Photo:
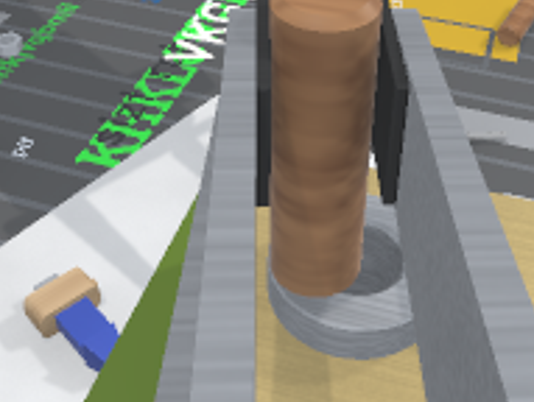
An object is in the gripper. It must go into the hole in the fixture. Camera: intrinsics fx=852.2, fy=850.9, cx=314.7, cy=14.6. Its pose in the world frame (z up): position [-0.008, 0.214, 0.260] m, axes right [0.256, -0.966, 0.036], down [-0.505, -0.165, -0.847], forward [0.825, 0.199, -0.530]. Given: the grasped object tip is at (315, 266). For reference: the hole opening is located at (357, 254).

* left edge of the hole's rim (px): (310, 250)
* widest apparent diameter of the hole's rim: 93 px
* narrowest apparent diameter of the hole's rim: 71 px
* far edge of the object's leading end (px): (317, 239)
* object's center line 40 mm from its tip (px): (323, 48)
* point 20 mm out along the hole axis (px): (365, 157)
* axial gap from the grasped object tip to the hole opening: 2.0 mm
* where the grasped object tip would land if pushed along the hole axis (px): (314, 275)
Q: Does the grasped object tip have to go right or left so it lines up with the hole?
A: right
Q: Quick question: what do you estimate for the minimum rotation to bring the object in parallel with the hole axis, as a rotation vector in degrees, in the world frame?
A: [0, 1, 0]
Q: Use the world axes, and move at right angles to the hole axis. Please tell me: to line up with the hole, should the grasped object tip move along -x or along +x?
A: +x
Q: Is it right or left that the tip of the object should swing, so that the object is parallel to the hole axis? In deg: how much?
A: 0 degrees
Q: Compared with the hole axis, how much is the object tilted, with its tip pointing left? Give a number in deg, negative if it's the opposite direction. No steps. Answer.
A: 0
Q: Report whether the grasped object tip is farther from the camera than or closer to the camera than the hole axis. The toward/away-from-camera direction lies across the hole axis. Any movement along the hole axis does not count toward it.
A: closer
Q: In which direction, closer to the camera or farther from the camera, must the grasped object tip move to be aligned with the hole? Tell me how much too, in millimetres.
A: farther, 5.0 mm
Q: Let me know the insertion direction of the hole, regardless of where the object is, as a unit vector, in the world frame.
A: [0.00, 0.00, -1.00]
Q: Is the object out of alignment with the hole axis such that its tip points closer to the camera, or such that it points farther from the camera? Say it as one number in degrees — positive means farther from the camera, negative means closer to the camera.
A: +1
